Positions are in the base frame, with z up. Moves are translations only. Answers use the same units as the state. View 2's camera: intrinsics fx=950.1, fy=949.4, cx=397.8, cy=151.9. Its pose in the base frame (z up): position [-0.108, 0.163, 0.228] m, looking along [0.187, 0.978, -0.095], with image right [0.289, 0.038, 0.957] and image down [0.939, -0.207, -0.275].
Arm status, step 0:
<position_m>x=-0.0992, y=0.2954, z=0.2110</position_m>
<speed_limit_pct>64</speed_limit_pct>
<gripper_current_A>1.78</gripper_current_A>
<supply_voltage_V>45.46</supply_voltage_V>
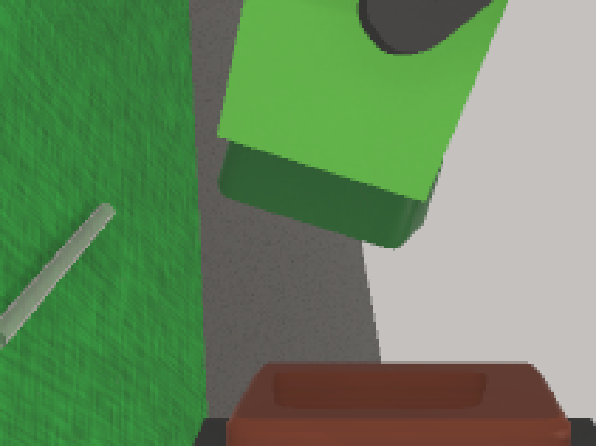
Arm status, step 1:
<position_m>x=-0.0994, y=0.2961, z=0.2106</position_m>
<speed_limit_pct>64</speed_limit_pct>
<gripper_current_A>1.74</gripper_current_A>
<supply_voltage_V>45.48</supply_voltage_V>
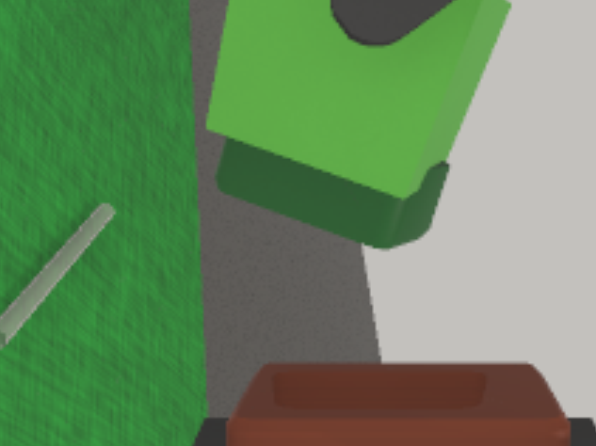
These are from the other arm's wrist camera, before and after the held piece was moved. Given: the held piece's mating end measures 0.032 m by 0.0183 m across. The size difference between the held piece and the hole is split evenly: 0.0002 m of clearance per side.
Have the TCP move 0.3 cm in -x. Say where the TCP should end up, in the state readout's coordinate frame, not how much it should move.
x=-0.1024, y=0.2961, z=0.2106
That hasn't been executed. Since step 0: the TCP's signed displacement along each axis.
x=-0.0002, y=0.0007, z=-0.0004
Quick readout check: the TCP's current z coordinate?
0.2106 m
